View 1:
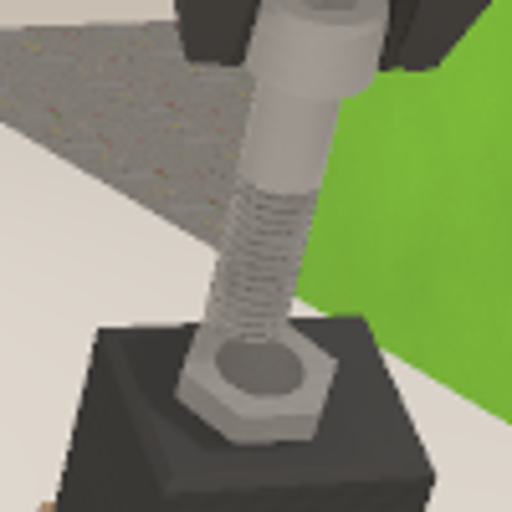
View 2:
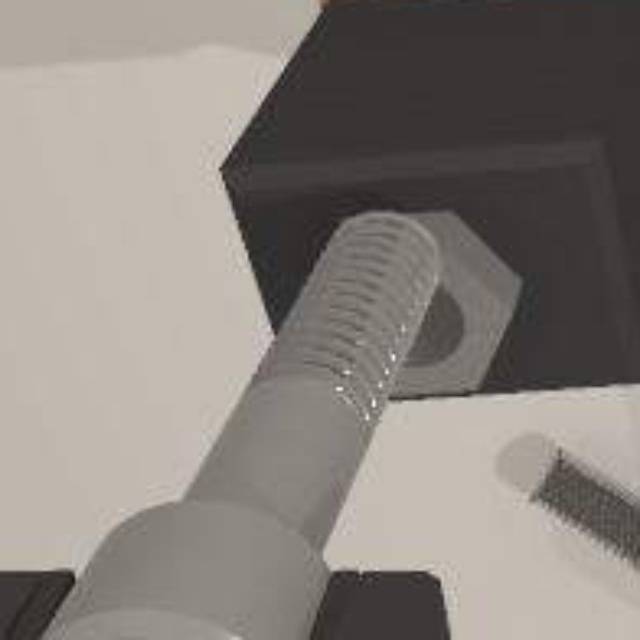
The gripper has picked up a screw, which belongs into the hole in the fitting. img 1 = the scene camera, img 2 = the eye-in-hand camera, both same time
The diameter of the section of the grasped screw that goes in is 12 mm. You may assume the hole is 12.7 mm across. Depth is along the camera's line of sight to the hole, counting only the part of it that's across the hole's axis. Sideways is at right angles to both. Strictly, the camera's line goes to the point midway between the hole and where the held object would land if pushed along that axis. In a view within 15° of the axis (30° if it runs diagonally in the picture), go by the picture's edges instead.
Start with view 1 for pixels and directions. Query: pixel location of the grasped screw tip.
[245, 319]

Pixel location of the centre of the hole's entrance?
[260, 366]

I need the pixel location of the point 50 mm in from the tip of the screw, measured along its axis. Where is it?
[317, 14]

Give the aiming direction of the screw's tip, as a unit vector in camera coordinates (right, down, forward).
[-0.17, 0.73, 0.66]

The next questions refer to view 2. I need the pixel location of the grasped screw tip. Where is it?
[387, 258]

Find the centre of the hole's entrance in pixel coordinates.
[404, 321]

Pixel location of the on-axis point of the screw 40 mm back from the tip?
[230, 571]

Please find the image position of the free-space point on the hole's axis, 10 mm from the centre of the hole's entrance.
[376, 393]

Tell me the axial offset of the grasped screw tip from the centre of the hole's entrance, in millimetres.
0.7 mm

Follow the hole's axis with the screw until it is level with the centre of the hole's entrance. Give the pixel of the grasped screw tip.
[389, 254]

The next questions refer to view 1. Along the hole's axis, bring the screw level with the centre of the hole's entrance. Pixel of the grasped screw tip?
[244, 323]

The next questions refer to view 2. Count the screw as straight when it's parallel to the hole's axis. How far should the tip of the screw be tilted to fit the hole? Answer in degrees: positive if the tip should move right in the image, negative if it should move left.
-1.9°

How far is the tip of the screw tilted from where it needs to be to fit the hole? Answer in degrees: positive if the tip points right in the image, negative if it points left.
+1.9°

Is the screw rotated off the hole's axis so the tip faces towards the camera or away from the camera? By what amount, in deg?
away, 4.9°

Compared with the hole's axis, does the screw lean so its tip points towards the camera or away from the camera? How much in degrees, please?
away, 4.9°

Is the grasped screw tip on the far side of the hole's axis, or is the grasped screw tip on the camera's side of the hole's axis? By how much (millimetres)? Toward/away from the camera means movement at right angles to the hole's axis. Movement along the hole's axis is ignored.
camera's side, 7.9 mm
